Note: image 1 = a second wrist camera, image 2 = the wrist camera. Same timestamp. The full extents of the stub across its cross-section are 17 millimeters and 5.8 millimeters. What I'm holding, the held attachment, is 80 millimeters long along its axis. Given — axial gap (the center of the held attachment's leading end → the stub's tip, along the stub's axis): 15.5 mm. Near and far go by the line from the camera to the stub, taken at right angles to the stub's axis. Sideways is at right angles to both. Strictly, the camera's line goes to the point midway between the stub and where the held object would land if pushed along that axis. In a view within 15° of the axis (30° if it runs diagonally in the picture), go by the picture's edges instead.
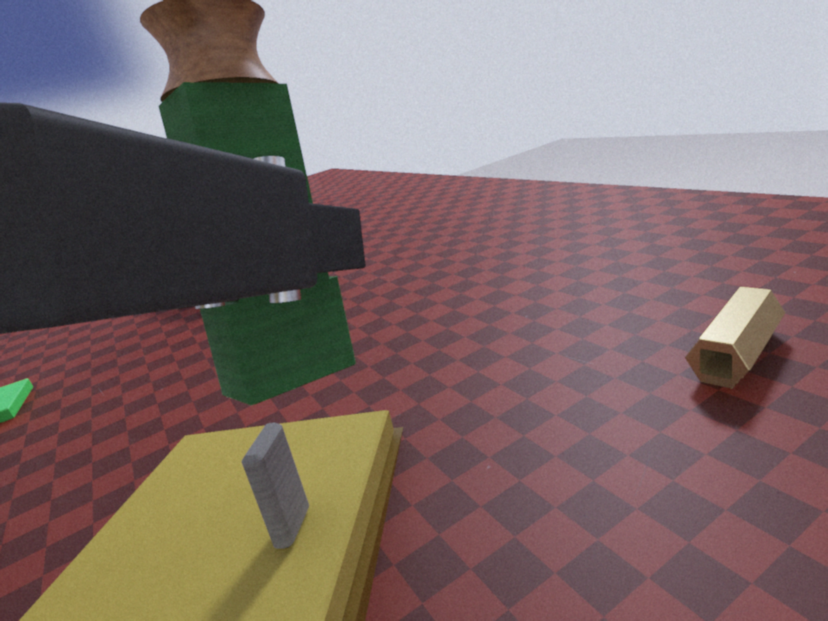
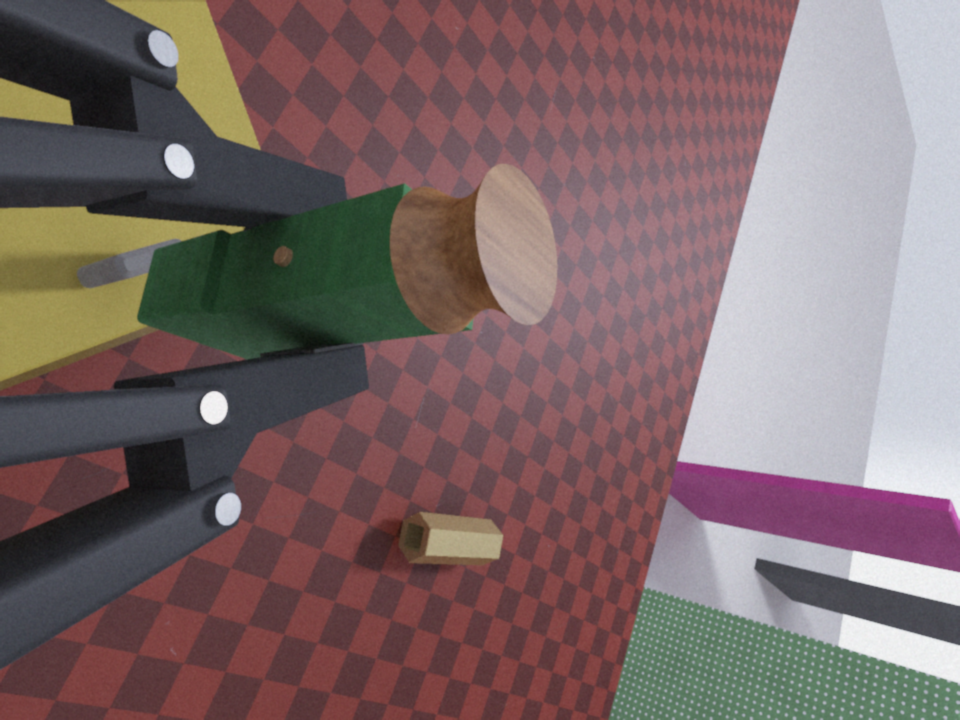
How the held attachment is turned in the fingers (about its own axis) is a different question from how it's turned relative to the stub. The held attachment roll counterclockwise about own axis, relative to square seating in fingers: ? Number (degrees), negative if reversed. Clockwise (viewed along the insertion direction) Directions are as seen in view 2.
-24
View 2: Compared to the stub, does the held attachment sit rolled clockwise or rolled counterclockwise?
clockwise
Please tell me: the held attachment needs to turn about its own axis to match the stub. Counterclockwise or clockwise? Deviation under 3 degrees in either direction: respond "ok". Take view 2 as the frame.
counterclockwise
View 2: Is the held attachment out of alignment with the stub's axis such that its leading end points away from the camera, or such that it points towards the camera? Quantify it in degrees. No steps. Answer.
towards, 9 degrees
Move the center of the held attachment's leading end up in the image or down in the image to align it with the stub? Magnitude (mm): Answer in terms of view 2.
up, 13 mm
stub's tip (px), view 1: [261, 438]
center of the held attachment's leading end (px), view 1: [290, 379]
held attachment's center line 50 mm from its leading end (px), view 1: [240, 165]
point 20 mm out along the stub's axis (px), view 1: [235, 368]
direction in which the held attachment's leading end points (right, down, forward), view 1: [0.18, 0.97, 0.18]
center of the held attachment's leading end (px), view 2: [205, 307]
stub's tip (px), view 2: [155, 257]
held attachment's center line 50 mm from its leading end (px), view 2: [372, 274]
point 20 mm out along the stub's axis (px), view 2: [194, 245]
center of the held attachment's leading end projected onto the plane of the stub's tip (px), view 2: [175, 311]
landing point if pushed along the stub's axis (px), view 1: [308, 434]
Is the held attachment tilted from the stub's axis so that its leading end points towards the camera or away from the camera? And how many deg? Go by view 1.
towards, 8 degrees
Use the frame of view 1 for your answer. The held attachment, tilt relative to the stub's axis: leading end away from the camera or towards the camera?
towards
